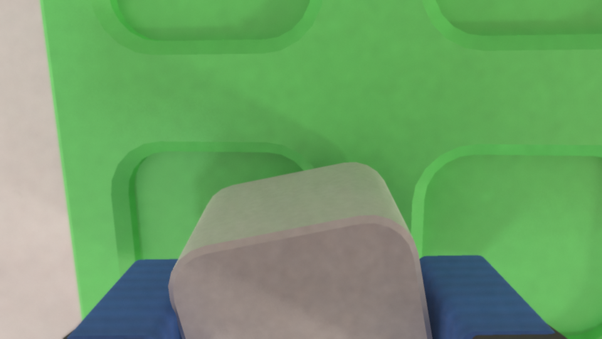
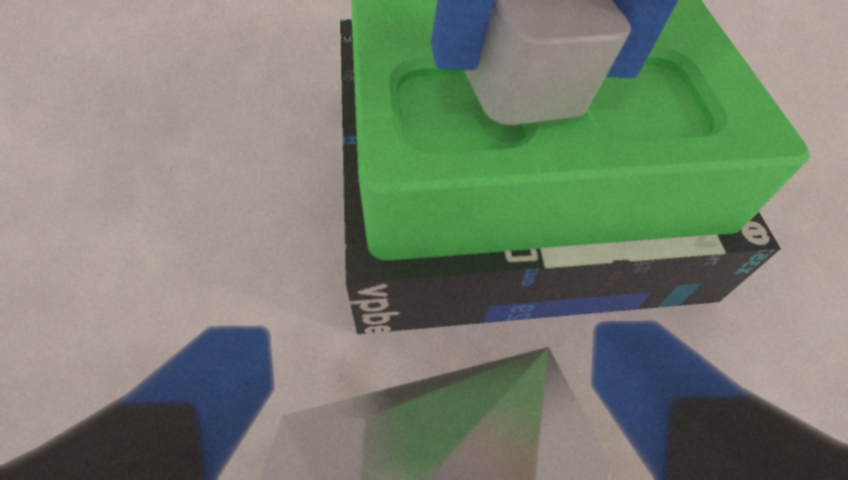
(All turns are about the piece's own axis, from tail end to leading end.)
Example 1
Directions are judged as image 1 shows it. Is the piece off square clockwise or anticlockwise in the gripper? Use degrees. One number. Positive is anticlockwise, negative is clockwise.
11
